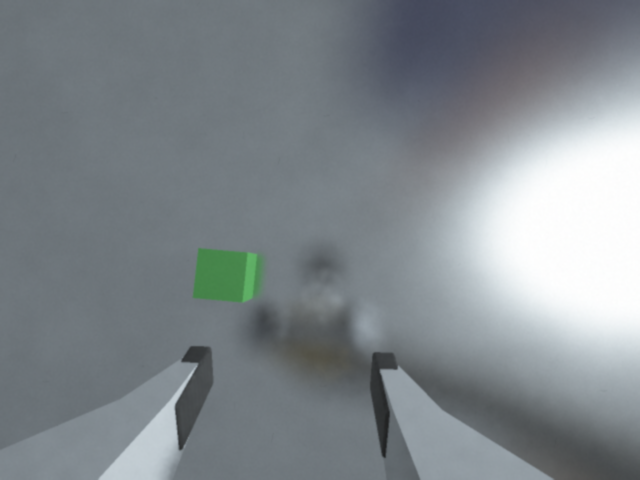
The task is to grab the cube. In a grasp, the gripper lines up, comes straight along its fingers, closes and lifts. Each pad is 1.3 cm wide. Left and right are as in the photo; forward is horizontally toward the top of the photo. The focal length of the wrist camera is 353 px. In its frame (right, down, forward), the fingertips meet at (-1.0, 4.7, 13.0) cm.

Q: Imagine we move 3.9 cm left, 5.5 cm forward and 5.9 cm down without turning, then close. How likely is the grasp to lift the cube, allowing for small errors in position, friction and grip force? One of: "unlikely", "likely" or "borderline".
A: likely

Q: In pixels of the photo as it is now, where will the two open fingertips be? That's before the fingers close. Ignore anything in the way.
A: (177, 232) and (283, 236)

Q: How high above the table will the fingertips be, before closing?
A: 1.2 cm

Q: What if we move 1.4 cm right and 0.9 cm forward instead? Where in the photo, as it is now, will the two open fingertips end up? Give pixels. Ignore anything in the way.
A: (250, 340) and (407, 345)

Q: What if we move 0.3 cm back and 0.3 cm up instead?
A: (209, 377) and (371, 382)
